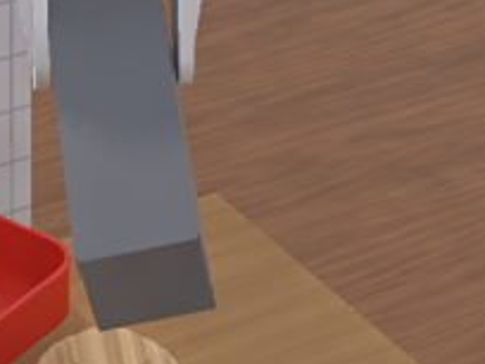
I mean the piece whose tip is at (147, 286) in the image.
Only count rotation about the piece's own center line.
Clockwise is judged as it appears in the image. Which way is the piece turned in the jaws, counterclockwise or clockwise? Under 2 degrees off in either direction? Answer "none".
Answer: counterclockwise

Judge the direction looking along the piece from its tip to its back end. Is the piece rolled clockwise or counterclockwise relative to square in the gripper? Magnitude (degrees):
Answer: counterclockwise, 14.2 degrees
